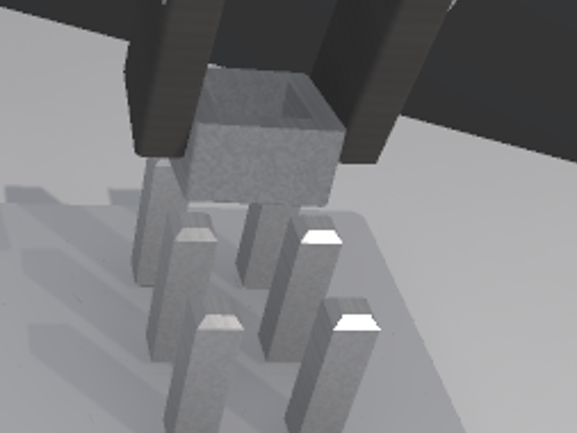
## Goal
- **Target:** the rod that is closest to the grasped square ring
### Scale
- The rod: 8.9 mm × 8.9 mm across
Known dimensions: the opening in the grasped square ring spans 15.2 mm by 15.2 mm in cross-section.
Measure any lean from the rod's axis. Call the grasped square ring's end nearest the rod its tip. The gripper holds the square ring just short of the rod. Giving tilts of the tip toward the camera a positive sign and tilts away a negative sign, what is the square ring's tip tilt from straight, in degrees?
+8°
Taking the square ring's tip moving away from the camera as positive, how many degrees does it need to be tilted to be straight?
8°
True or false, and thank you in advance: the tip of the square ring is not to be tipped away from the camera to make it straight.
False
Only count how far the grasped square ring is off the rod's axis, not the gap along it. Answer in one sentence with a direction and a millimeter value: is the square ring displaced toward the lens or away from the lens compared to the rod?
It is displaced 3.4 mm away from the lens.
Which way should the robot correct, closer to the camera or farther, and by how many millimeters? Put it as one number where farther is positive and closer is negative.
-3.4 mm
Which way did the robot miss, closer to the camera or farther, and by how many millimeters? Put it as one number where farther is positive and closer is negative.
+3.4 mm
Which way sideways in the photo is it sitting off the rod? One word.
left
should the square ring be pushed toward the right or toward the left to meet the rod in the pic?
toward the right
